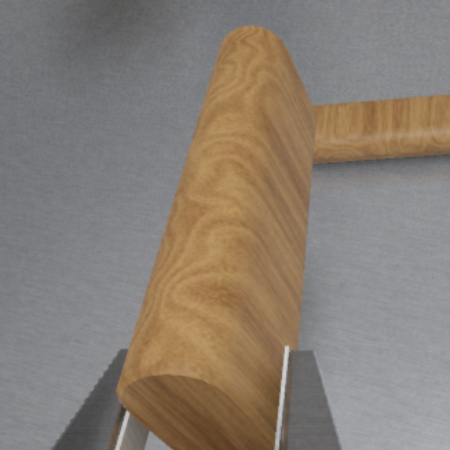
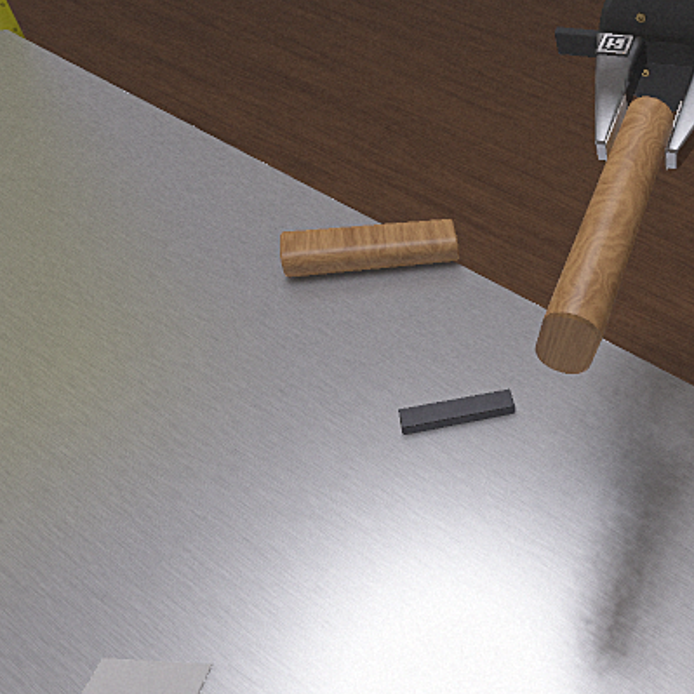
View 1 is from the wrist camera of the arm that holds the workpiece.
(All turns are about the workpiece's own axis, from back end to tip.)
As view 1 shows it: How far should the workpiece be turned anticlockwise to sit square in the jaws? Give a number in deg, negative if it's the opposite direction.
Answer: -20

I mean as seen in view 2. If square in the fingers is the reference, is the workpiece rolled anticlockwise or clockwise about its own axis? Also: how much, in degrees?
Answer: 20° clockwise

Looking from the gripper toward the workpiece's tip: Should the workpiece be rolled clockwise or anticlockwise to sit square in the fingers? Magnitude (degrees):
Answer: 20° clockwise

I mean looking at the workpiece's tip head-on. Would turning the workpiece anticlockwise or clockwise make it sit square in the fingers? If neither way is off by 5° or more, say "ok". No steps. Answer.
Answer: anticlockwise
